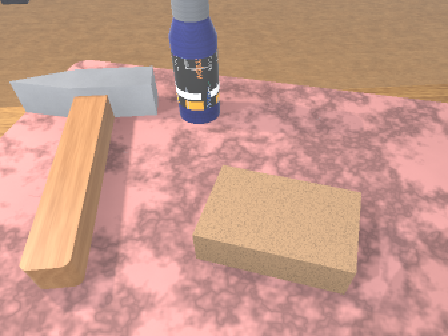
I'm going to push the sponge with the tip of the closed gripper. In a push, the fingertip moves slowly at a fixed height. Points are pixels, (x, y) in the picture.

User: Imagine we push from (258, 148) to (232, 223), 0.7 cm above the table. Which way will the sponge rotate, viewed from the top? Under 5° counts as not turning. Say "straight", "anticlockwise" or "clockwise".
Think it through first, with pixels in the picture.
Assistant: In the picture, it goes mostly down.
The center of mass is at (279, 225). Projected to the push's height, it's at (278, 231).
The push's line passes left of the center of mass.
Pushing down, left of the center of mass, turns it counterclockwise.
Answer: anticlockwise
